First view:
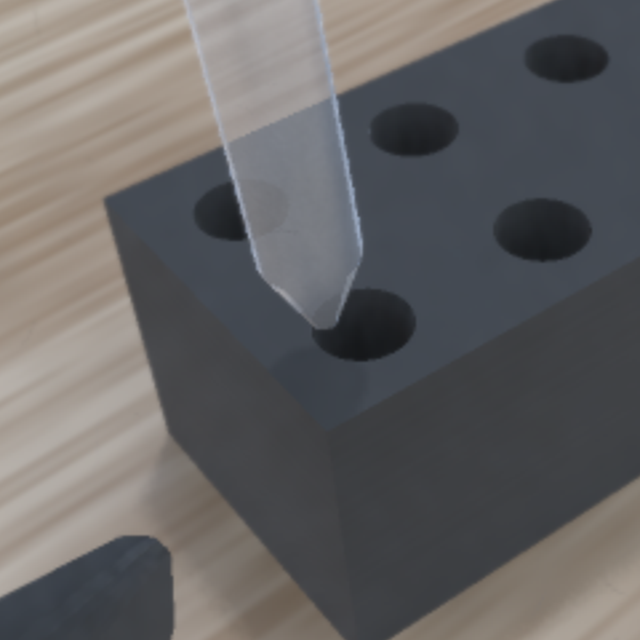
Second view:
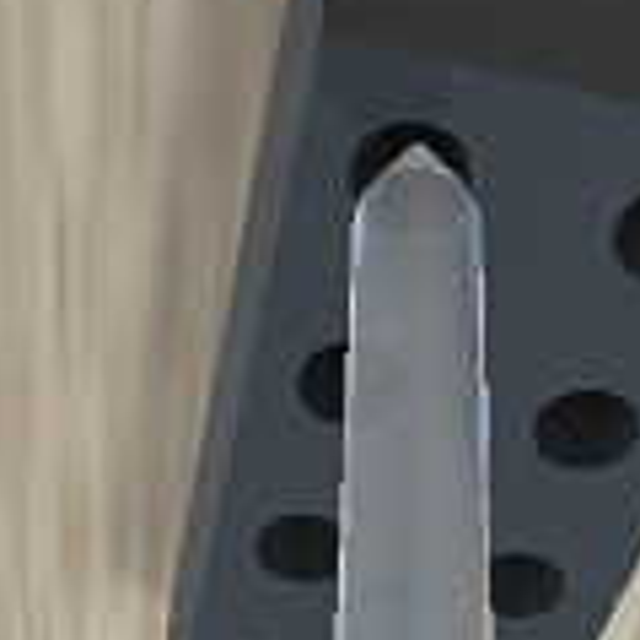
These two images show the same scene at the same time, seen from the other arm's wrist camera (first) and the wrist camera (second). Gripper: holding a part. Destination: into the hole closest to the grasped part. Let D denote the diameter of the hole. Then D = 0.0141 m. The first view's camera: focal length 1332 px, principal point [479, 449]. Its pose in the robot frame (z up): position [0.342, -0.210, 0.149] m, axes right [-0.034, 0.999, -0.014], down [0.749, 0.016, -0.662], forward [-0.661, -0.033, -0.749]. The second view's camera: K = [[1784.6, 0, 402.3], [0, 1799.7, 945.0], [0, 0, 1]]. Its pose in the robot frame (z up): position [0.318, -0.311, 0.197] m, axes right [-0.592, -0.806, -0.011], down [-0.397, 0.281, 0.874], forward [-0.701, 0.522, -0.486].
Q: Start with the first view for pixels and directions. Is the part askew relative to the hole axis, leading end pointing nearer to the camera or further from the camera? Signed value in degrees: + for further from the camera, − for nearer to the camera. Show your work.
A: If it were straight, the part would be seen about 47° from end-on
It's seen about 44° from end-on
Its tail end leans 47 - 44 = 3° nearer to the camera, so its leading end points further from the camera
=> 3

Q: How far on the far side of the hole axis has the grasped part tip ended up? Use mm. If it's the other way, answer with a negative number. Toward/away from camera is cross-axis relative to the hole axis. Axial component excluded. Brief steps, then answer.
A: The first view: leading end at [324, 320], hole at [363, 323]
The second view: leading end at [418, 158], hole at [410, 178]
Let g be the gap along the axis, d the offset away from the first view's camera, and s the offset to the right in the first view
s ≈ -5.0 mm
In the first view it looks 0.9 mm out along the axis: 0.73 g + 0.68 d + 0.01 s = 0.9
In the second view it looks 0.7 mm across the axis (right is positive): 0.73 d - 0.68 s = 0.7
Solving: g = 4.7 mm, d = -3.7 mm
=> -3.7

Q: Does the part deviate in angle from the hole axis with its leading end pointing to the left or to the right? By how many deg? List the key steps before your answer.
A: Leading end at [324, 320]
30 mm back along its center line: [282, 135]
If it were straight, that would be at [297, 123]
The difference has a component of 16.4 px to the left
At about 8.98 px/mm, that's 16.4 / 8.98 = 1.8 mm
Its tail end leans asin(1.8 / 30) = 3° that way, so its leading end points to the right
=> Right, 3 deg
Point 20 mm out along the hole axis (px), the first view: [350, 204]
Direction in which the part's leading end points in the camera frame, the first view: [0.07, 0.61, 0.79]
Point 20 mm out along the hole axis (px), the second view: [409, 305]
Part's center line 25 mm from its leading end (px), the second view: [416, 307]
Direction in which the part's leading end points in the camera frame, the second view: [0.01, -0.83, 0.56]
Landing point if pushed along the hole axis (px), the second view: [418, 129]
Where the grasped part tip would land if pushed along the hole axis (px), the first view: [328, 346]

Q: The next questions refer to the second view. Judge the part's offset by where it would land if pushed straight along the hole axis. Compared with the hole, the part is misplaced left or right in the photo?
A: Right

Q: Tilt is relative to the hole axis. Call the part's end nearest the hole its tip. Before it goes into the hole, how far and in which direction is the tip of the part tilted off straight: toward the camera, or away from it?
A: 5° away from the camera

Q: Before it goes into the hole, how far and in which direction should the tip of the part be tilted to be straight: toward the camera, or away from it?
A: 5° toward the camera
